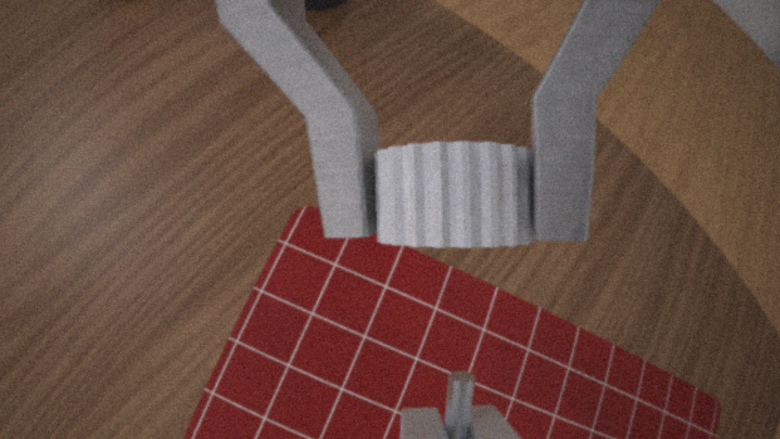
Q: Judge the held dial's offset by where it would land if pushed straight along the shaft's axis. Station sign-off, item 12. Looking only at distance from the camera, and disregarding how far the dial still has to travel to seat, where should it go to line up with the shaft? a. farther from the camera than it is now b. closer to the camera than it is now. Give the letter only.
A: a
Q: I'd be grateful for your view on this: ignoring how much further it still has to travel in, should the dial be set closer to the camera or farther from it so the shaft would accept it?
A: farther
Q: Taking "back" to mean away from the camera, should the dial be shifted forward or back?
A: back
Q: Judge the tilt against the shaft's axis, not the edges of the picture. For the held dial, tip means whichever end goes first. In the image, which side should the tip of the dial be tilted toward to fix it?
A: Left
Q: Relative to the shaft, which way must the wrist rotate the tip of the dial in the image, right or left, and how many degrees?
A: Left, 2 degrees
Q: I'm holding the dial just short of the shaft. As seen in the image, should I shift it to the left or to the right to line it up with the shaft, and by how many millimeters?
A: To the right, 3 mm
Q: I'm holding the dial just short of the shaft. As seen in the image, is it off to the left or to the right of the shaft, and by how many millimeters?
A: To the left, 3 mm
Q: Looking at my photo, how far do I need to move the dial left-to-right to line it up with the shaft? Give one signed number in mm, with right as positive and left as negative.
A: +3 mm
